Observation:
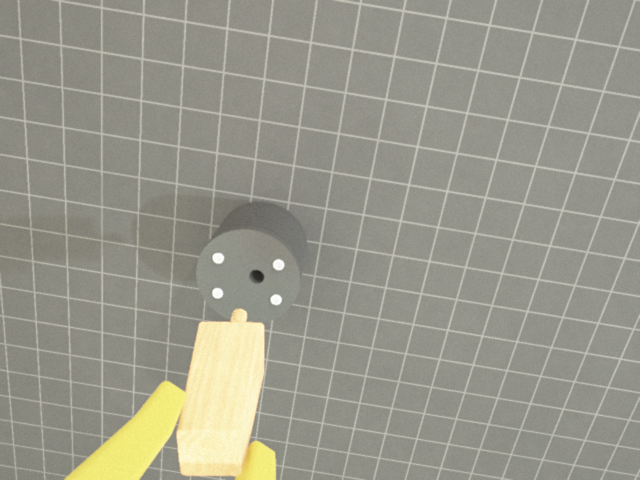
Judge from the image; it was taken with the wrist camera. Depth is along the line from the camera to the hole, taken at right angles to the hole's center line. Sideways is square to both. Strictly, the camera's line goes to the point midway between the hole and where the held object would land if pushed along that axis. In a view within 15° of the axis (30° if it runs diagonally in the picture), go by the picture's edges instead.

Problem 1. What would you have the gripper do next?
Swing the grasped leg's rear end 6° left, pivoting on its tip. Shift the grasped leg 1 mm right and 4 mm towards the camera. Then guide it straight in.
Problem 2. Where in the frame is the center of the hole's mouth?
(256, 276)
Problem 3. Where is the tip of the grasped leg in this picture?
(239, 314)
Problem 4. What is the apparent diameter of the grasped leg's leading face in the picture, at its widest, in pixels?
14
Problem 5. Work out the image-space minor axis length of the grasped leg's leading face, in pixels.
12
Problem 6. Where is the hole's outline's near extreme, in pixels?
(259, 270)
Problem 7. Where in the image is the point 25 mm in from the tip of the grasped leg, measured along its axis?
(231, 353)
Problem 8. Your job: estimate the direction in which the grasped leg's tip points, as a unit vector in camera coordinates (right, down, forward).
[-0.02, -0.43, 0.90]
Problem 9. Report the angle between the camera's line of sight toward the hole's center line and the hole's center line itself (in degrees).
27
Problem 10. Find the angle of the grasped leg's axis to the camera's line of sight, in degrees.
34
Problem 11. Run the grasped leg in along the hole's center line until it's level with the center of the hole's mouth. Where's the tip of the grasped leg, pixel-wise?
(252, 283)
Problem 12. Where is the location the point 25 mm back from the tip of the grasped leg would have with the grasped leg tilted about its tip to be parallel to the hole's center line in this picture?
(225, 349)
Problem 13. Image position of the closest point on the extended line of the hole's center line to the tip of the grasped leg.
(244, 307)
